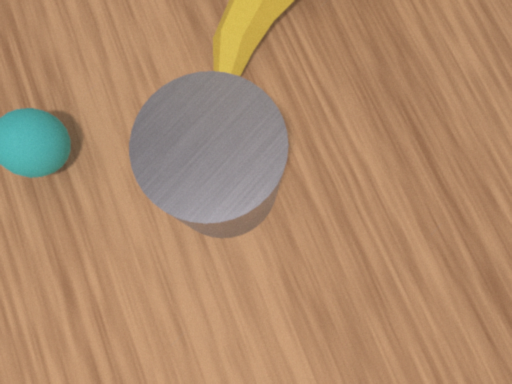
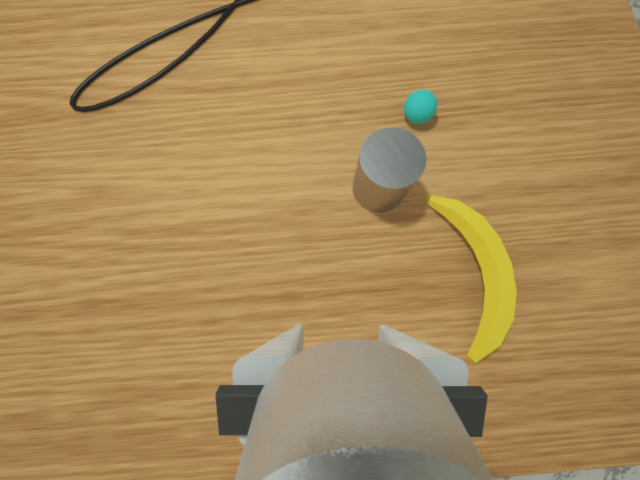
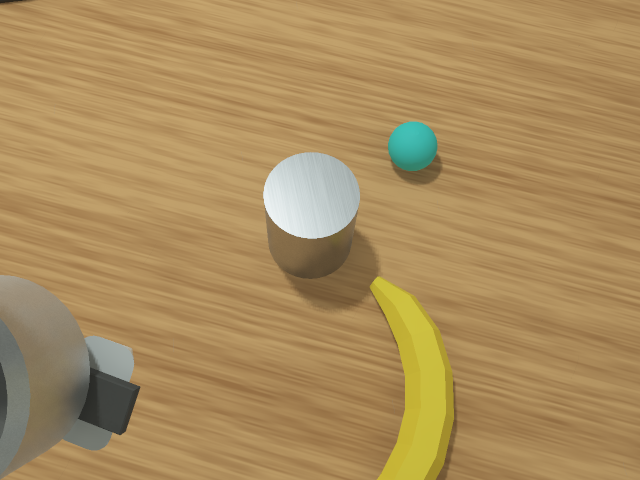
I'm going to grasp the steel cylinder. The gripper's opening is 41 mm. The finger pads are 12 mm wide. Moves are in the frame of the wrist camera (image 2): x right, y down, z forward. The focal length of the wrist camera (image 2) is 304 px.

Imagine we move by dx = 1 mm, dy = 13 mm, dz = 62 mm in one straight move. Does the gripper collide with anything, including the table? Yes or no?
No
